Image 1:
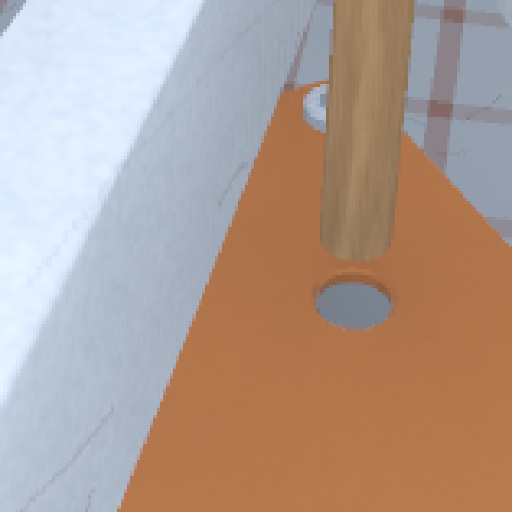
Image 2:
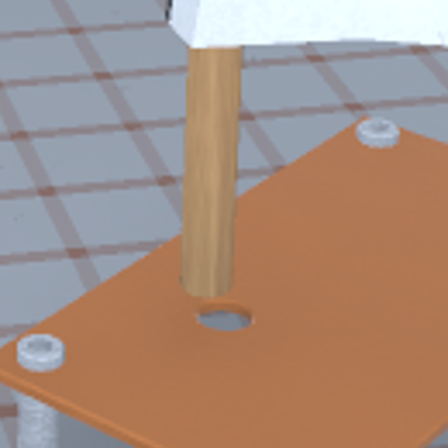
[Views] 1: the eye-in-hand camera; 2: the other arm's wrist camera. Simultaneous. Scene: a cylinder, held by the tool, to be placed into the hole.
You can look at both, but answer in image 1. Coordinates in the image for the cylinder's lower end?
(355, 236)
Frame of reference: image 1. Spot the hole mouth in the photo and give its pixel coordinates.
(354, 298)
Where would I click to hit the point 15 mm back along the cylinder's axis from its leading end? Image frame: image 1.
(365, 108)
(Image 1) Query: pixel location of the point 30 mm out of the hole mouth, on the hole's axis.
(378, 40)
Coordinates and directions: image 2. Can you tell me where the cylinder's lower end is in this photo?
(205, 283)
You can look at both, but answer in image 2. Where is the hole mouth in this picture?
(224, 314)
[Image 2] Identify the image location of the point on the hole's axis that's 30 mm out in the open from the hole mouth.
(239, 99)
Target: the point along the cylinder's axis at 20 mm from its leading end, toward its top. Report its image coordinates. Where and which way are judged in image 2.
(211, 141)
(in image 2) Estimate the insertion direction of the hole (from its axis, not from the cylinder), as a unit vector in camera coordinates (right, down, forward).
[0.00, 0.91, 0.42]
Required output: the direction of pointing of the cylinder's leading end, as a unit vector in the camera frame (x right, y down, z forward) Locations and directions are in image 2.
[0.02, 0.90, 0.44]
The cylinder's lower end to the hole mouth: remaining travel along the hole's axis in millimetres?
5.1 mm
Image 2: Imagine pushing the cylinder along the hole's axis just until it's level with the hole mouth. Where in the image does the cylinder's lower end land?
(203, 318)
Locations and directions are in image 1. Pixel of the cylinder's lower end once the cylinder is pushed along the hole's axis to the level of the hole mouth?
(352, 274)
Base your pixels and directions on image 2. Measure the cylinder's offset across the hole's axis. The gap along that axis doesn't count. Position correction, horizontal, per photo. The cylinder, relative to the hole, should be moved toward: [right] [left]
Right
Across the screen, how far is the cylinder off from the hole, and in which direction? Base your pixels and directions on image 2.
2.5 mm to the left
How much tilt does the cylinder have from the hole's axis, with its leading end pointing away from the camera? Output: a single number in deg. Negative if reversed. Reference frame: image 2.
1.0
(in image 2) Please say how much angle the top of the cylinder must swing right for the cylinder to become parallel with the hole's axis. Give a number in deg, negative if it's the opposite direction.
1.1
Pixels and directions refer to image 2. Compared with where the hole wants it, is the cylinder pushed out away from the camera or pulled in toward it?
Pulled in
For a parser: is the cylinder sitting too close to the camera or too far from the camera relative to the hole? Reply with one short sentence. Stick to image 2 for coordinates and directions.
It is too close to the camera.
